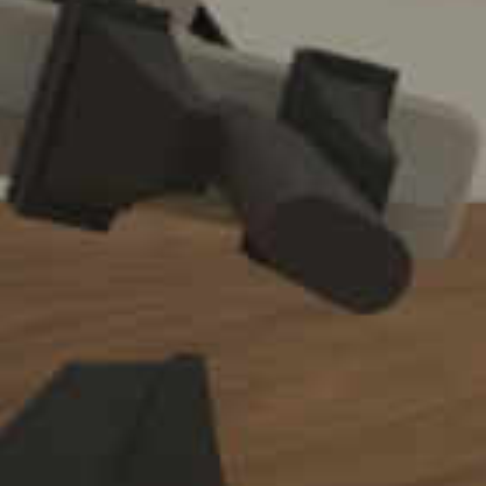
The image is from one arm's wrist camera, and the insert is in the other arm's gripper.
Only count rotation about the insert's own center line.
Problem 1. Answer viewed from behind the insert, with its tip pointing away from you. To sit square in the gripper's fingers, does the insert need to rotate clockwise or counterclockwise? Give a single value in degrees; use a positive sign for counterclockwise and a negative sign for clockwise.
-15

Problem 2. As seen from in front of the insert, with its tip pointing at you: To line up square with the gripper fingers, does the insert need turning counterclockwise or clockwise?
Counterclockwise

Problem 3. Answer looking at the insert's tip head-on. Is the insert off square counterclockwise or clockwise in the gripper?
Clockwise

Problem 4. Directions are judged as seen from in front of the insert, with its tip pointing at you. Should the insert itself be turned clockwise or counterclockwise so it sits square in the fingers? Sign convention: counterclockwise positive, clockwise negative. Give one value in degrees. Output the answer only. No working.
15
